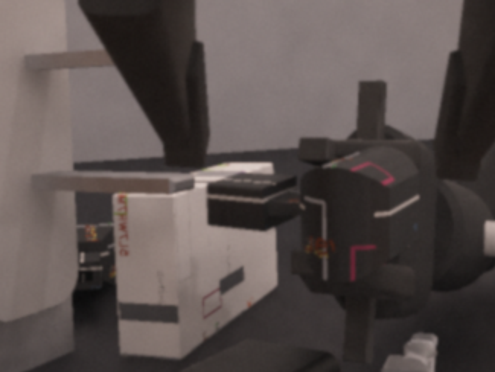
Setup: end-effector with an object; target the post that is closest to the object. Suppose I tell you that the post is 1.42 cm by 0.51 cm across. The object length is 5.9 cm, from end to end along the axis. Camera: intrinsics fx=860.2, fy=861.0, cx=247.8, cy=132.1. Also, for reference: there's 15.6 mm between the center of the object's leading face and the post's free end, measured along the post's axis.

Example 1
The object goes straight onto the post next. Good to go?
No. Swing the object's back end 3° toward the top of the picture, pivoting on its leading end. Roll it 3° clockwise, as seen from its back end. Move the object 4 mm toward the top of the picture. Then slide it straight on.
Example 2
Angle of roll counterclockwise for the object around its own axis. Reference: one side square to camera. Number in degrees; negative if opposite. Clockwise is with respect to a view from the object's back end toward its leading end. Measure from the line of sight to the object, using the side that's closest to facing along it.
14
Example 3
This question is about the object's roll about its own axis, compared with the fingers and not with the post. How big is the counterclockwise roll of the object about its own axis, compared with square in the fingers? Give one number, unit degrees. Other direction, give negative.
17
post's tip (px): (185, 184)
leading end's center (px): (225, 197)
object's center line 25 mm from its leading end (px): (296, 204)
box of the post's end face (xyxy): [174, 178, 195, 190]
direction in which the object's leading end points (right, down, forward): [-0.87, -0.04, 0.50]
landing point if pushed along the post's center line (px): (183, 196)
